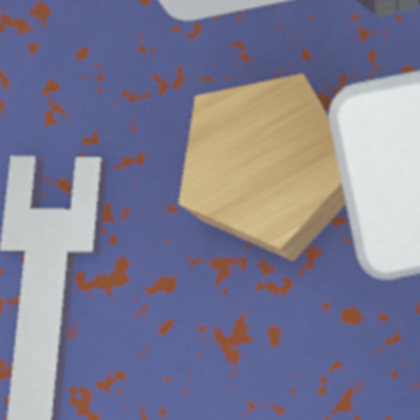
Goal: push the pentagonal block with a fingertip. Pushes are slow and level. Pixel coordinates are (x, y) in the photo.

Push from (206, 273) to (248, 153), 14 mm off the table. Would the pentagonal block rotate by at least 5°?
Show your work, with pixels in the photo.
In the photo, it goes mostly up.
The center of mass is at (270, 167). Projected to the push's height, it's at (273, 171).
The push's line passes left of the center of mass.
Pushing up, left of the center of mass, turns it clockwise.
Answer: Yes.
